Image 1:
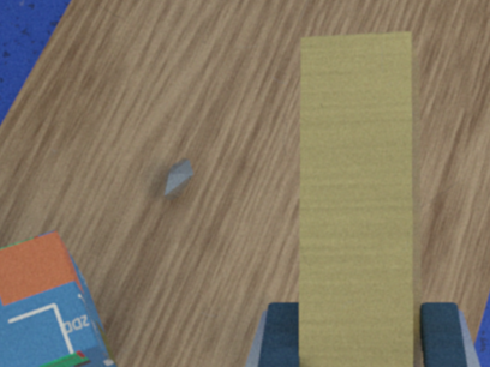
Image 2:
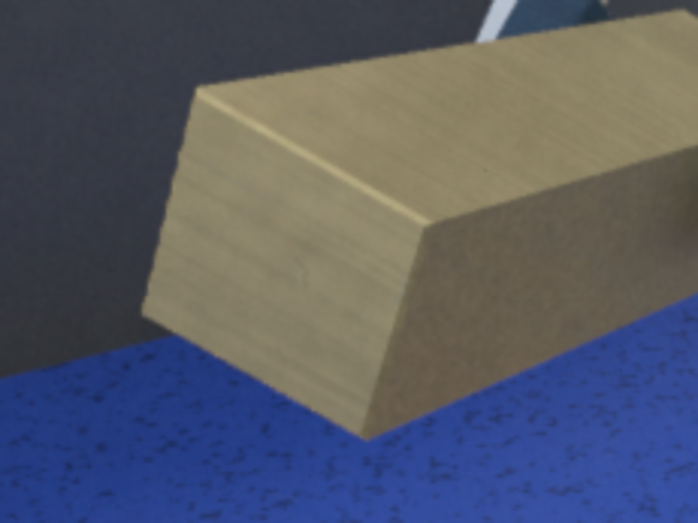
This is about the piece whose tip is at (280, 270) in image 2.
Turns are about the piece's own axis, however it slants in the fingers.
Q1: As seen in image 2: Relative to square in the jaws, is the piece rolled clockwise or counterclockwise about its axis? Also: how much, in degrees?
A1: 9 degrees clockwise
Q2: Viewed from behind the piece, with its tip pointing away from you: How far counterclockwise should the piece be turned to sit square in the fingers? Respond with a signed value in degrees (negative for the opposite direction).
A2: -9
